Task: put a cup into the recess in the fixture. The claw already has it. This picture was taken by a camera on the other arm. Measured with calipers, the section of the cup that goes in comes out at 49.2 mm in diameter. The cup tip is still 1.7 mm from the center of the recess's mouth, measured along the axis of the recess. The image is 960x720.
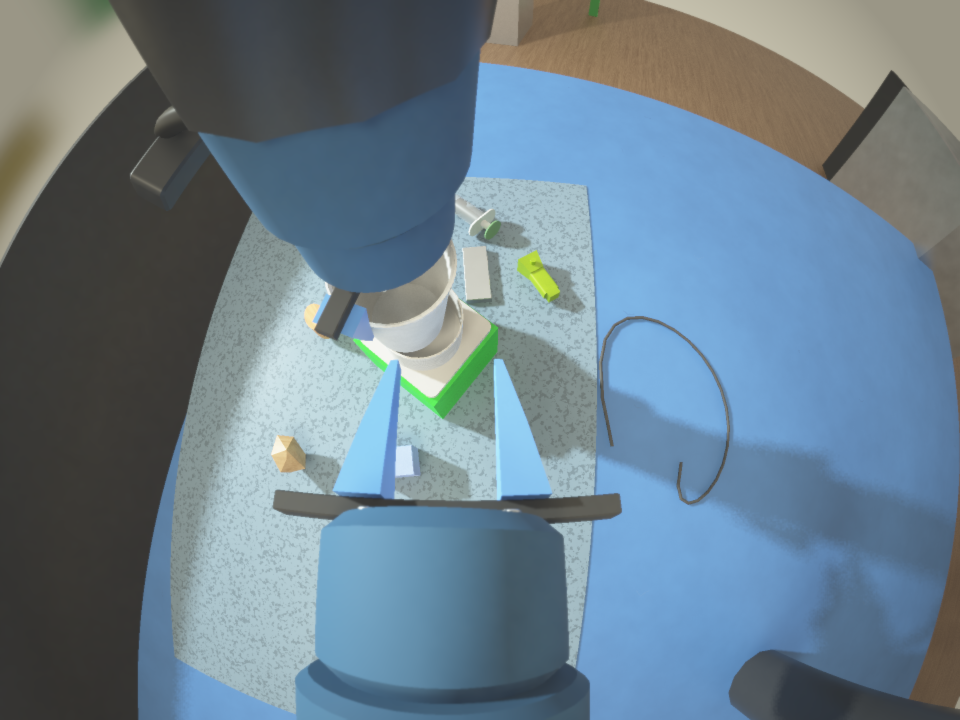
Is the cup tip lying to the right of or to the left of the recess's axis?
Left

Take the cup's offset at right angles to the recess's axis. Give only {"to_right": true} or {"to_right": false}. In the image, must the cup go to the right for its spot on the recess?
{"to_right": true}

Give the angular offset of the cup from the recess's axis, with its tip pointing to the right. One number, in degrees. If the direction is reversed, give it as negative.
0

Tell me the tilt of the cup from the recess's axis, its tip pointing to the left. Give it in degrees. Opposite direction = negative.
0

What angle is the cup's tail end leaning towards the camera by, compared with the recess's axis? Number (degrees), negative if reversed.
1
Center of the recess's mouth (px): [419, 316]
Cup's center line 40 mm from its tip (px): [398, 293]
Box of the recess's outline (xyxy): [377, 278, 461, 357]
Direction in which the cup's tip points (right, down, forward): [-0.07, 0.22, 0.97]
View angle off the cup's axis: 21°
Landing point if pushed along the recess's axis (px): [407, 317]
